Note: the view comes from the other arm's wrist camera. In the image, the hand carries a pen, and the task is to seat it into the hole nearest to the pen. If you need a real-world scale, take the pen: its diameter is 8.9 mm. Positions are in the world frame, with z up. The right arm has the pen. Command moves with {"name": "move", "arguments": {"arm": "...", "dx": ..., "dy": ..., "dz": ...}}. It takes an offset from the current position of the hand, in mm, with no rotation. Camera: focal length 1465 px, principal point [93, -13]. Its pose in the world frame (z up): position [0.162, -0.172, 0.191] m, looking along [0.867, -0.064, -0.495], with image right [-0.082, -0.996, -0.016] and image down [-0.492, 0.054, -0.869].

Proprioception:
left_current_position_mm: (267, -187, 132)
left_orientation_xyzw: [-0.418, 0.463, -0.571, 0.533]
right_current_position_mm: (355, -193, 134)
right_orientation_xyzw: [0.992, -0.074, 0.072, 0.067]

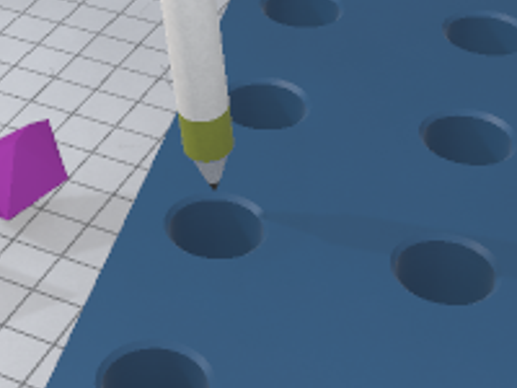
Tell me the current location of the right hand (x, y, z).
(355, -193, 134)
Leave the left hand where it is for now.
{"name": "move", "arguments": {"arm": "left", "dx": 0, "dy": 0, "dz": 0}}
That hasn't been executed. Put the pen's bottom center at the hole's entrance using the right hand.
{"name": "move", "arguments": {"arm": "right", "dx": -5, "dy": 0, "dz": -4}}
